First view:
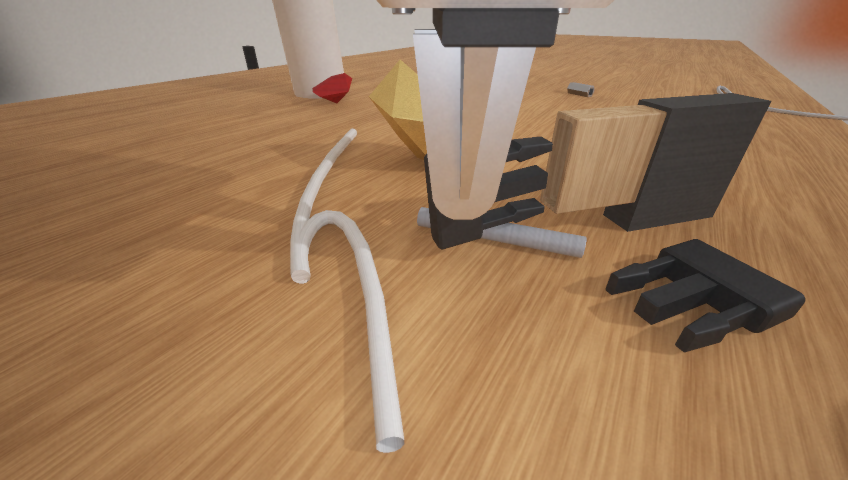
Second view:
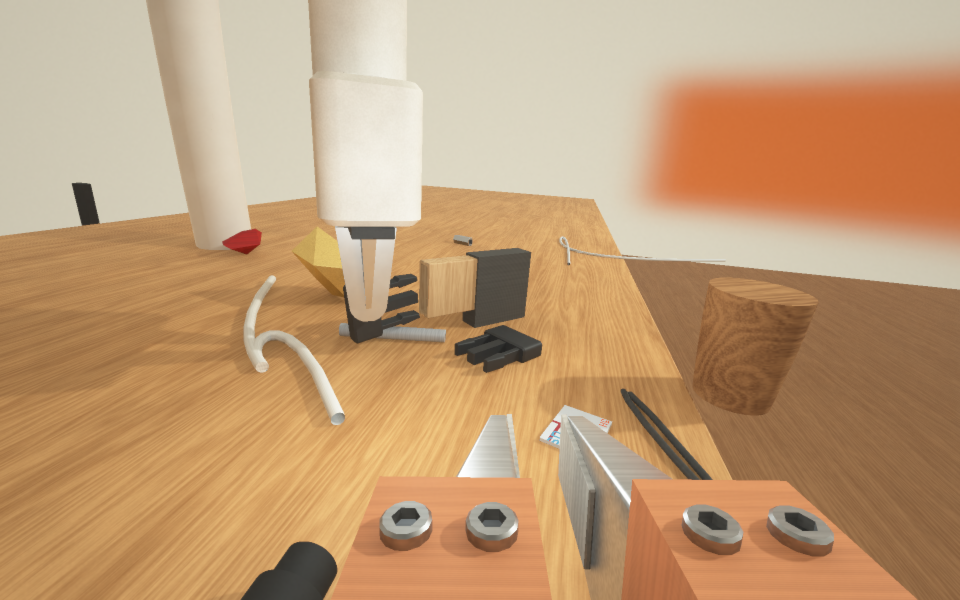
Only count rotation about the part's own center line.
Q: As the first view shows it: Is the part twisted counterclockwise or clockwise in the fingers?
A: clockwise
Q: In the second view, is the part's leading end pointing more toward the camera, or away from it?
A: away
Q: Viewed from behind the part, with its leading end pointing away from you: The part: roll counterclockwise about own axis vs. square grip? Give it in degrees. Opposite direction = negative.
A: -3.8
